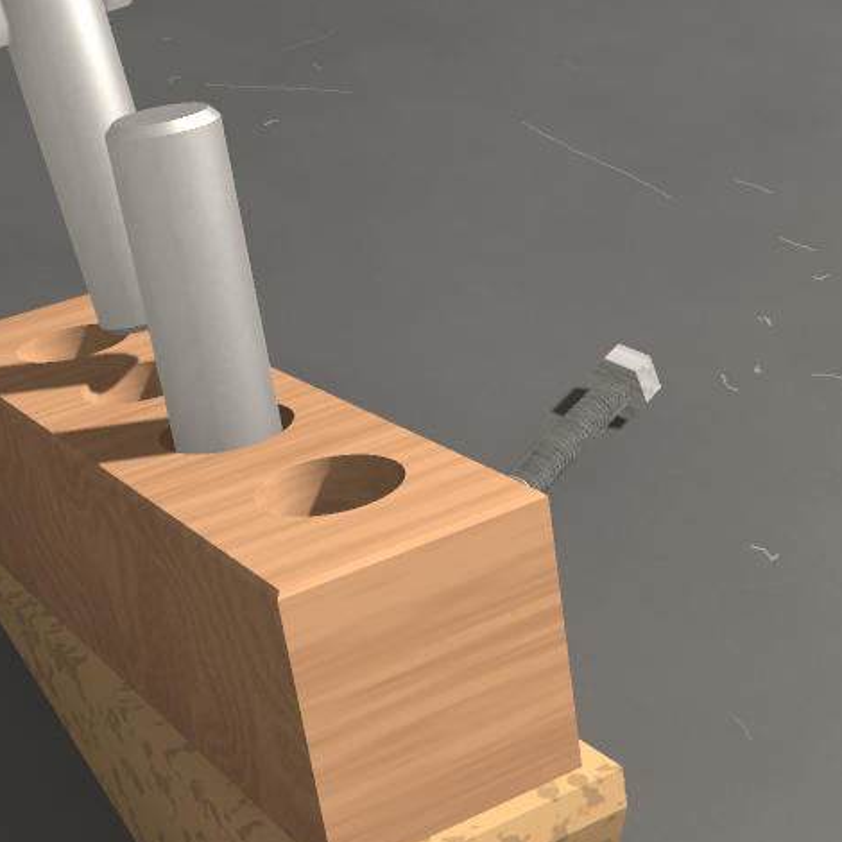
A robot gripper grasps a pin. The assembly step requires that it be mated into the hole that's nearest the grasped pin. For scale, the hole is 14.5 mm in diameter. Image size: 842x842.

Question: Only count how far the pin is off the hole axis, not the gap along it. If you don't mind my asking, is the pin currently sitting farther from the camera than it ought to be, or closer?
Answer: farther
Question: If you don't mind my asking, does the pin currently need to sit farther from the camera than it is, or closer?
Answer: closer
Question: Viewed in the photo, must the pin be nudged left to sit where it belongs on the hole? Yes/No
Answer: Yes
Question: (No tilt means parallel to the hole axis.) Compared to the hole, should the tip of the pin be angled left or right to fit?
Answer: Left.
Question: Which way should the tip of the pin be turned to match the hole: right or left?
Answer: Left
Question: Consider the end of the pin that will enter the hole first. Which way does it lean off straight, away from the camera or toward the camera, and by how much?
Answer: Toward the camera, 2°
